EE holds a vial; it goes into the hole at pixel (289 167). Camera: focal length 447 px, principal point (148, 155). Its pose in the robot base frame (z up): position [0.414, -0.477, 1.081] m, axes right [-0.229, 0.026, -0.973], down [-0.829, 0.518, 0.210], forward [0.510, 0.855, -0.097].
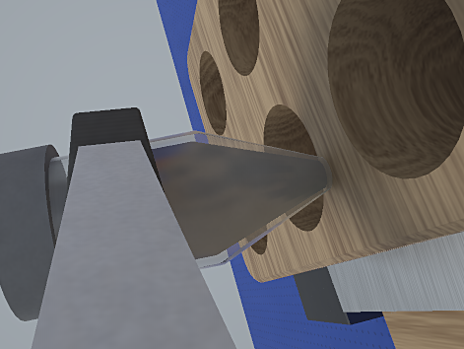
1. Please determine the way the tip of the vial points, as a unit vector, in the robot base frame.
[-0.04, -0.03, -1.00]
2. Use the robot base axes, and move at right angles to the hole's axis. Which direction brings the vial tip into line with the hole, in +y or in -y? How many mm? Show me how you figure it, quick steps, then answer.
Move down in the image ≈ -2.7 mm, along [-0.91, 0.42, 0.00]
Move away from the camera ≈ 16.2 mm, along [0.42, 0.91, 0.00]
y: -2.7 × 0.42 + 16.2 × 0.91 = 13.6 mm
Answer: +y, 13.6 mm
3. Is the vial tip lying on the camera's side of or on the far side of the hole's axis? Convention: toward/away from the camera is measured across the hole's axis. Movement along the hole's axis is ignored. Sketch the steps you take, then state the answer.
Tip at (324, 173), hole at (289, 167)
Gap along the axis ≈ 0.3 mm
Pushed straight in, it lands at (325, 173)
Its miss has a component of 33.3 px towards the camera
Scale that way ≈ 2.05 px/mm
Offset = 33.3 / 2.05 = 16.2 mm
Answer: Camera's side
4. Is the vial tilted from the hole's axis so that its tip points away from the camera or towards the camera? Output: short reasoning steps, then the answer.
If it were straight, the vial would be seen about 64° from end-on
It's seen about 67° from end-on
Its back end leans 67 - 64 = 3° away from the camera, so its tip points towards the camera
Answer: Towards
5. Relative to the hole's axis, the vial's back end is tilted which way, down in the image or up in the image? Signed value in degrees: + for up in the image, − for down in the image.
1
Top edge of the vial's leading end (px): (320, 157)
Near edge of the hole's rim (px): (318, 160)
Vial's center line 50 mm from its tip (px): (66, 225)
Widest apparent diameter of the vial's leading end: 33 px
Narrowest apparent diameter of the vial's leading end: 14 px
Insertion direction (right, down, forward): [0.97, -0.21, 0.10]
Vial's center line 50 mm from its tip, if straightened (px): (65, 232)
